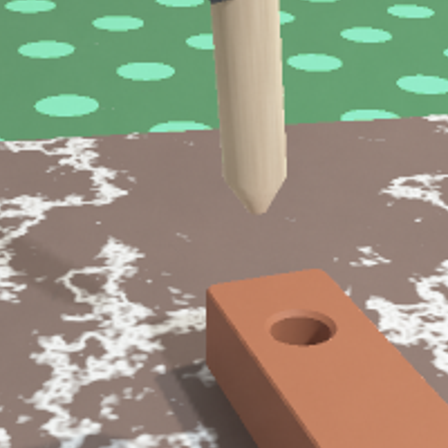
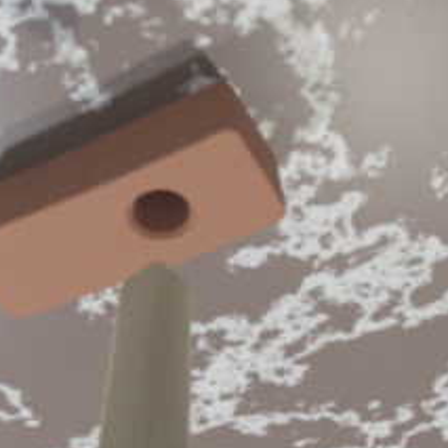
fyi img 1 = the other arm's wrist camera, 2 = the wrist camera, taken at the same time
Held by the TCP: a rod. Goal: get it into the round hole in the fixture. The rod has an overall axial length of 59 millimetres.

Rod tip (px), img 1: (257, 210)
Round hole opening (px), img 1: (300, 327)
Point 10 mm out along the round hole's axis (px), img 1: (302, 283)
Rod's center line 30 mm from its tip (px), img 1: (248, 60)
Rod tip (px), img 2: (156, 268)
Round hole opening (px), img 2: (160, 215)
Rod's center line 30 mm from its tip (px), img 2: (147, 401)
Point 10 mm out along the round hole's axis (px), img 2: (160, 247)
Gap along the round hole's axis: 25.4 mm
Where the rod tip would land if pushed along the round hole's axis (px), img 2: (159, 180)
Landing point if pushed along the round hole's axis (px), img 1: (255, 323)
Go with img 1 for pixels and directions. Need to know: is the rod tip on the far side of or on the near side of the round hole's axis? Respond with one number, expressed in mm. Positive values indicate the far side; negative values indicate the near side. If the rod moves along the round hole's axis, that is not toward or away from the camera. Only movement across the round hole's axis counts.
+0.8
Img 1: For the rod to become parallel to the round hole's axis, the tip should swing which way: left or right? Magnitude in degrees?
Left, 4°
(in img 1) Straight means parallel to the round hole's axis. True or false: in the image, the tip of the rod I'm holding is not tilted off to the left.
True
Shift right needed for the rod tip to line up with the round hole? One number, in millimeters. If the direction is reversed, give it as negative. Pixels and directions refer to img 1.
+9.4
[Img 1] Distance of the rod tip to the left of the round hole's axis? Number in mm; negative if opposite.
+9.4
